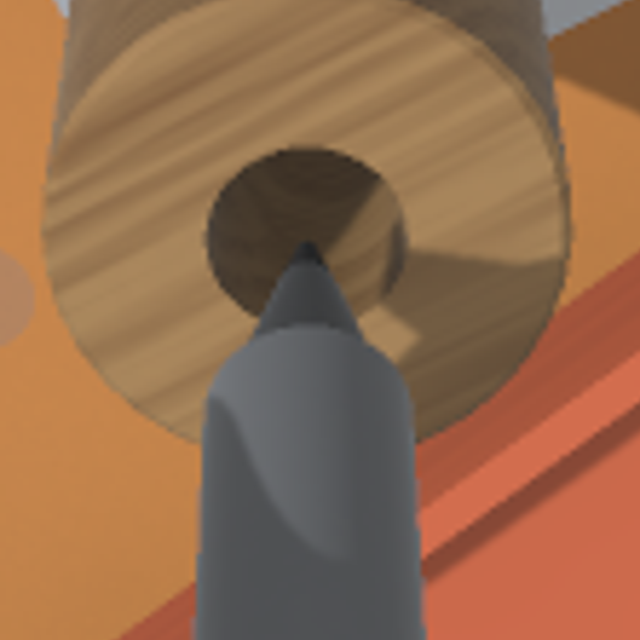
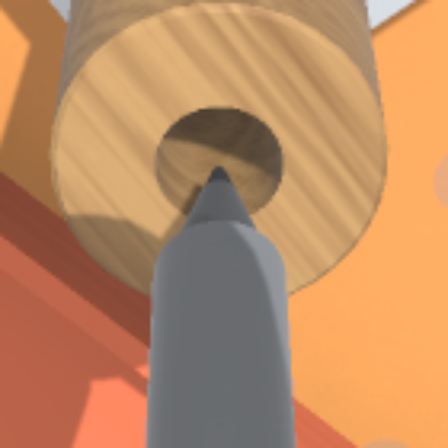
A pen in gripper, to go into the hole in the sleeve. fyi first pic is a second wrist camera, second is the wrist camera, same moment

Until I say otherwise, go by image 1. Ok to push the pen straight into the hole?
Yes. It's lined up and straight, so slide it straight in.
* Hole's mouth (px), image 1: [306, 240]
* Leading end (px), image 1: [306, 249]
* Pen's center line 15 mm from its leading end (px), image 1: [308, 441]
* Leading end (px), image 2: [219, 171]
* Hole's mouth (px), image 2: [219, 165]
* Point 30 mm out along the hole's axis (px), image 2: [220, 437]
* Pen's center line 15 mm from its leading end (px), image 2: [219, 294]
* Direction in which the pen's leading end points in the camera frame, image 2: [0.01, -0.57, 0.82]
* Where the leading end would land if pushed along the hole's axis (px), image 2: [219, 165]
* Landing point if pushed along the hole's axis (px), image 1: [306, 240]
